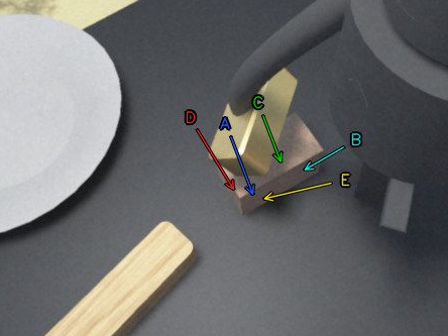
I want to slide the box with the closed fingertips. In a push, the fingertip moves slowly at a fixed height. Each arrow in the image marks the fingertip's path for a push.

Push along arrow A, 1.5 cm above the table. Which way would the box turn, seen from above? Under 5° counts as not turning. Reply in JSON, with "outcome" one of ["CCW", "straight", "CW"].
{"outcome": "CCW"}
